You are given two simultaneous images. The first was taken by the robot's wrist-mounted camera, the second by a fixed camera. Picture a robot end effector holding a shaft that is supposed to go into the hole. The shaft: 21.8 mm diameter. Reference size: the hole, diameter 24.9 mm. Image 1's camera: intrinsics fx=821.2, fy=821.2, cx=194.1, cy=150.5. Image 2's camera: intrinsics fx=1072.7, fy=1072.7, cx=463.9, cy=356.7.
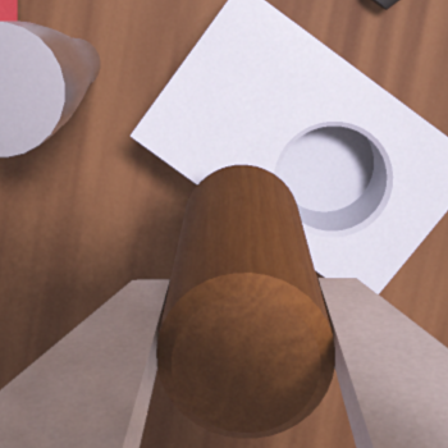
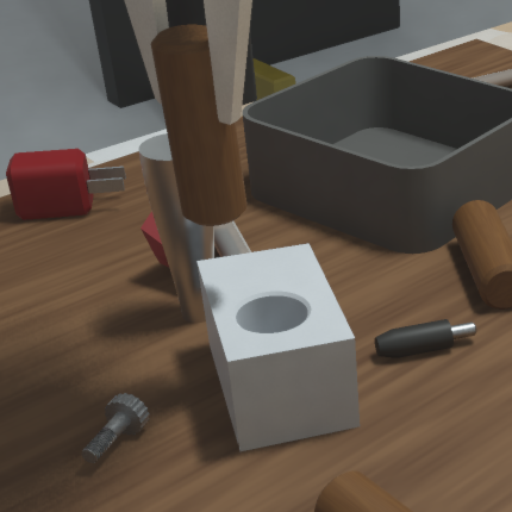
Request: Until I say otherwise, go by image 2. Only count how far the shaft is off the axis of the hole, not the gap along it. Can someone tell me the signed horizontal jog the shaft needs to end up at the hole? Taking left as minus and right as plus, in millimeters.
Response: +14.8 mm
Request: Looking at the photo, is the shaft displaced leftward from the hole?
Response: Yes
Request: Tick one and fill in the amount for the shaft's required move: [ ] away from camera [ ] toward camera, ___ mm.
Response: Toward camera, 15.0 mm
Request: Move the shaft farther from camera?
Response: No
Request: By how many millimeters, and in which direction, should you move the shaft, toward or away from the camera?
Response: 15.0 mm toward the camera
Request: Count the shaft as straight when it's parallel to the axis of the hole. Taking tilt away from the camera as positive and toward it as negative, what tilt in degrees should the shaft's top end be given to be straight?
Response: +2°
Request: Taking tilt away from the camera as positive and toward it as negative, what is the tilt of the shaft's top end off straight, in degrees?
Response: -2°
